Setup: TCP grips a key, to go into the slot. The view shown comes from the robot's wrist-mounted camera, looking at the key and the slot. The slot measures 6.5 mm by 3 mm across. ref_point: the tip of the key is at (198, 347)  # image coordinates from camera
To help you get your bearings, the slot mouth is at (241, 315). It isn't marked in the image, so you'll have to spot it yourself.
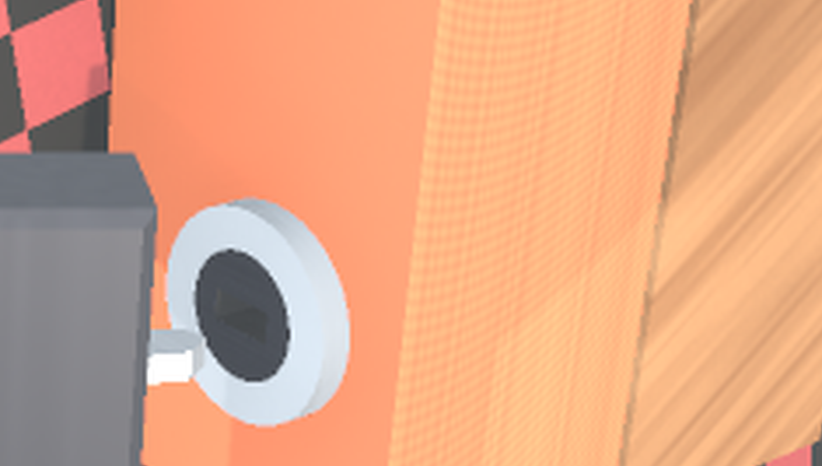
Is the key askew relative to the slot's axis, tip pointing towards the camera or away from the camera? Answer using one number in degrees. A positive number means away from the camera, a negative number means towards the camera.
0
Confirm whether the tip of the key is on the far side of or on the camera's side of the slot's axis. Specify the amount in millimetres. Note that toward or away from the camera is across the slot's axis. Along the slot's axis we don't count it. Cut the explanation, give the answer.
0.4 mm to the far side
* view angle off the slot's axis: 50°
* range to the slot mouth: 18.1 cm
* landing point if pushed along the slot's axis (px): (243, 333)
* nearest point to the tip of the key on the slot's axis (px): (195, 329)
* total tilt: 0°
